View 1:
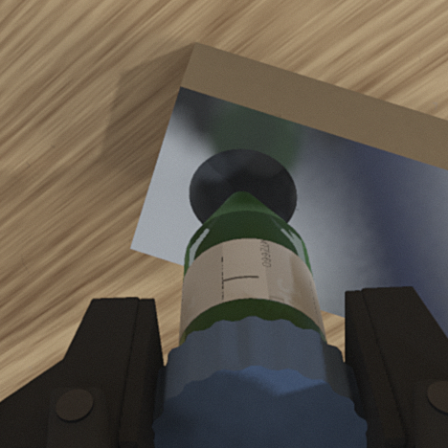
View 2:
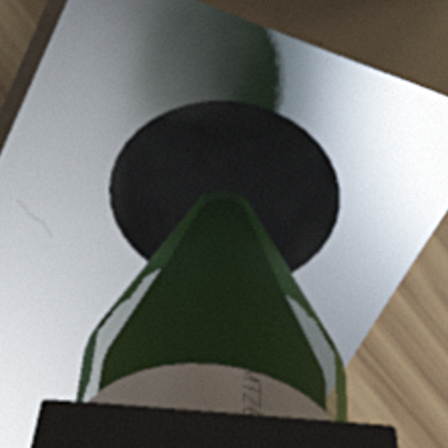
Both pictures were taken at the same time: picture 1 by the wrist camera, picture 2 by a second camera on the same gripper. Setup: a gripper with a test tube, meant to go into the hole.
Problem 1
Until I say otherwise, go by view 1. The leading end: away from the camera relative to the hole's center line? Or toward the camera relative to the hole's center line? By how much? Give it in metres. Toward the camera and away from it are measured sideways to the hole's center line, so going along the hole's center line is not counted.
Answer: 0.0000 m
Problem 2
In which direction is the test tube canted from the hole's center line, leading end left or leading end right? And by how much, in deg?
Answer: left, 5 deg
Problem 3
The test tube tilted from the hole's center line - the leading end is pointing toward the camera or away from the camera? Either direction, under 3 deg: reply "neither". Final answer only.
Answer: neither
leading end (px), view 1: [241, 202]
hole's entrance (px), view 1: [242, 196]
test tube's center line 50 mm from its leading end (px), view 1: [254, 381]
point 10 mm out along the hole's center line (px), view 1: [240, 221]
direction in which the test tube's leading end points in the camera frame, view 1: [0.07, -0.40, 0.91]
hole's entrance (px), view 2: [223, 197]
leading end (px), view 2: [223, 212]
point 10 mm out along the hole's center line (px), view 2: [221, 261]
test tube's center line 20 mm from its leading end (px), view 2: [213, 366]
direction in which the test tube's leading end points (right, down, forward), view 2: [0.10, -0.50, 0.86]
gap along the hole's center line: 0.0024 m
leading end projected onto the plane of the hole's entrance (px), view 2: [223, 197]
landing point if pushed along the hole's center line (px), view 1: [242, 197]
